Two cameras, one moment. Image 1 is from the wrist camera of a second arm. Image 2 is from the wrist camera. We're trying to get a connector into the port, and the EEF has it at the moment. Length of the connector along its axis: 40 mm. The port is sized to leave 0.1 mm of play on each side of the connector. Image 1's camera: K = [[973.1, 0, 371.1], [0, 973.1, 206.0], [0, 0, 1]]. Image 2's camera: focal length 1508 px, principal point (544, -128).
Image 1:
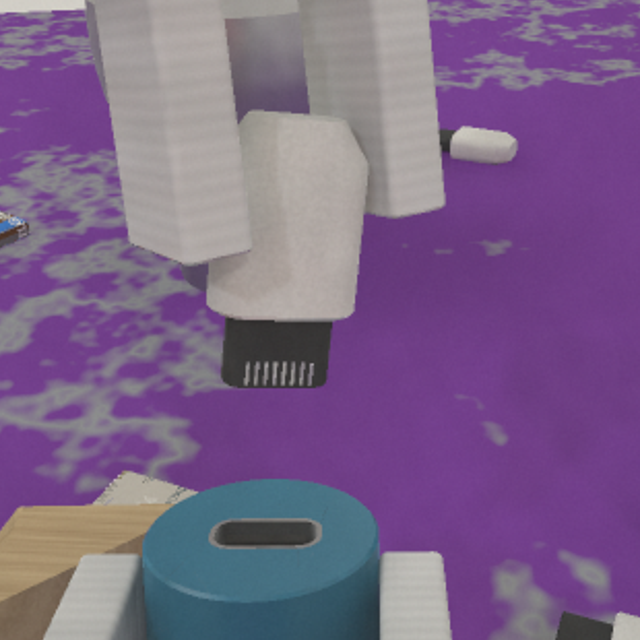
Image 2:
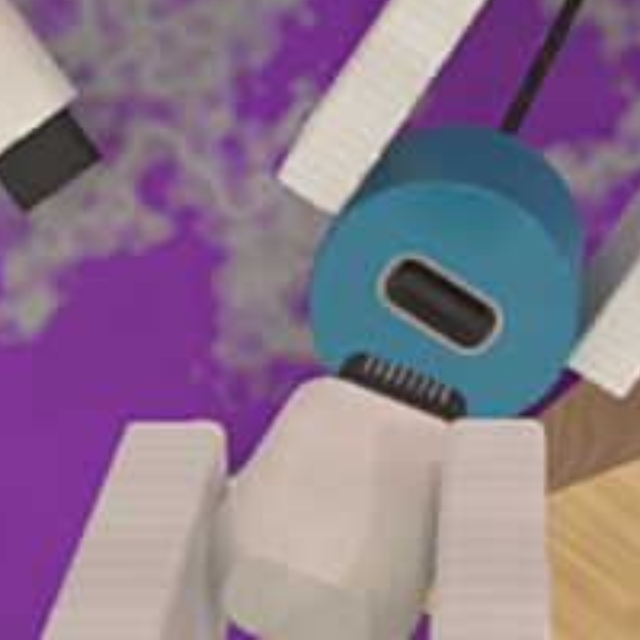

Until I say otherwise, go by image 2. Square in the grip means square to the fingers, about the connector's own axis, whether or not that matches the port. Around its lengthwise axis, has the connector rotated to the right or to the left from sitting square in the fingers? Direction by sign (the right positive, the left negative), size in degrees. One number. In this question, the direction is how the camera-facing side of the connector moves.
19
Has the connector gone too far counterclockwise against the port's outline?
Yes
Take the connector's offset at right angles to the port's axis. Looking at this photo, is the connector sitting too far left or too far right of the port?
It's sitting too far left.
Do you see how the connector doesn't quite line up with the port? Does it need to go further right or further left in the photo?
It needs to go further right.
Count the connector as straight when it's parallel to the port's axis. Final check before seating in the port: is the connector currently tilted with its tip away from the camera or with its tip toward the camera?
It is tilted with its tip 2° away from the camera.
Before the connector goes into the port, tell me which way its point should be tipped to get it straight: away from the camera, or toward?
Toward
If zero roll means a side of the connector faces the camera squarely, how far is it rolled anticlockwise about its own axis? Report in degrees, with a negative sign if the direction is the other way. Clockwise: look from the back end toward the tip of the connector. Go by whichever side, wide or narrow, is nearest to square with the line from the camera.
7
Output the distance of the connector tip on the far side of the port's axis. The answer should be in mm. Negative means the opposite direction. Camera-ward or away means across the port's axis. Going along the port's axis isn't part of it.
-1.7
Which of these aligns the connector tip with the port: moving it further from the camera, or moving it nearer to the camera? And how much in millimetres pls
1.7 mm further
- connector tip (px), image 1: (273, 379)
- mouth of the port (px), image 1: (266, 533)
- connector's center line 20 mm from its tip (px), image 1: (285, 249)
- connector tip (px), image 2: (402, 396)
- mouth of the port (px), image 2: (440, 303)
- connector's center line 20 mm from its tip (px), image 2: (354, 491)
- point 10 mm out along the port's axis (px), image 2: (430, 342)
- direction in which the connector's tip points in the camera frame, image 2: [0.16, -0.15, 0.98]
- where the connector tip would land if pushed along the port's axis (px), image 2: (431, 289)
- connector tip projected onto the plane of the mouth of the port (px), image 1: (278, 536)
